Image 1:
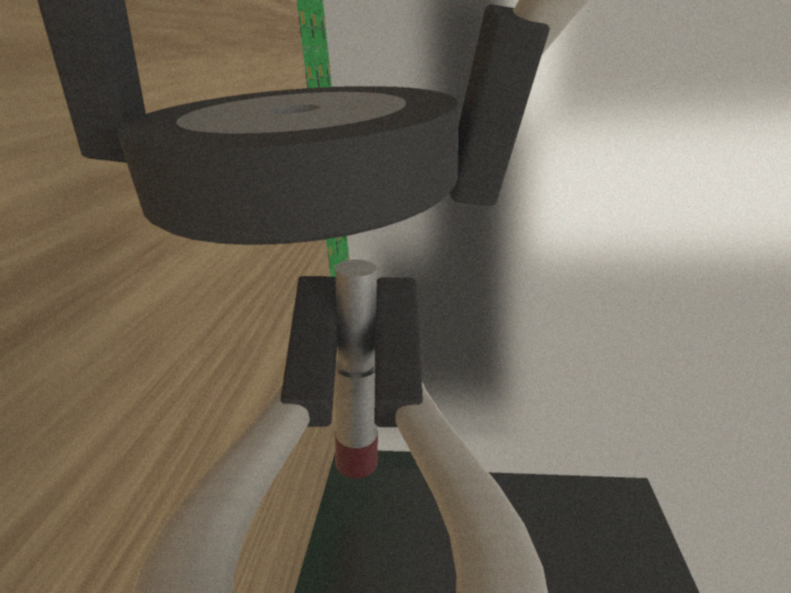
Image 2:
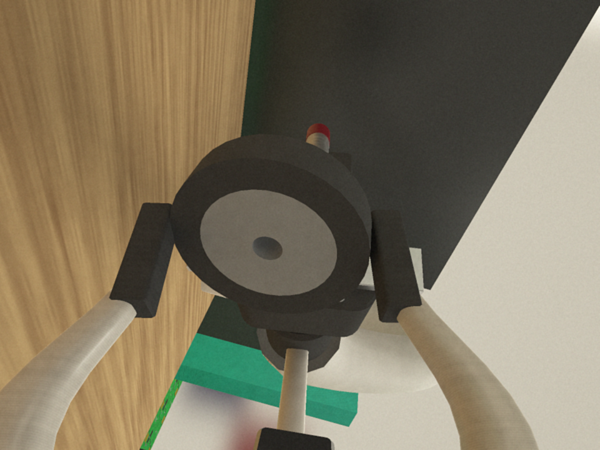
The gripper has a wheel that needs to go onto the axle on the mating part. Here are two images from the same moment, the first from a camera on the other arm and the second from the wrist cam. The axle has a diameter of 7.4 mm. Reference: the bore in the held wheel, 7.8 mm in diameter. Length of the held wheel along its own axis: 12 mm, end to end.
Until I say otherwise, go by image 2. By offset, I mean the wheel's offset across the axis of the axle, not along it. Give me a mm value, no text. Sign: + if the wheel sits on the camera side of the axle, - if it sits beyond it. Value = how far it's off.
1.3
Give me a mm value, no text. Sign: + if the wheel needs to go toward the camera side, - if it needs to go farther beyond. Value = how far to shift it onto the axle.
-1.3
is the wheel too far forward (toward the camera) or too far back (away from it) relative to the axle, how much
too far forward, 1.3 mm
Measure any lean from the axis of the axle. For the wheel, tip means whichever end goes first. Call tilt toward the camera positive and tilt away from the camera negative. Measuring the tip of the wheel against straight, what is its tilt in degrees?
+2°
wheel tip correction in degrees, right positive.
-5
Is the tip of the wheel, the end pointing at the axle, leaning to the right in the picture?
Yes
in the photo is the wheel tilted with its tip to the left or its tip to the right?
right
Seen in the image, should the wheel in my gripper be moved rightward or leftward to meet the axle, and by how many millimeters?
Rightward, 8.6 mm
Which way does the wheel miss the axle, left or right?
left
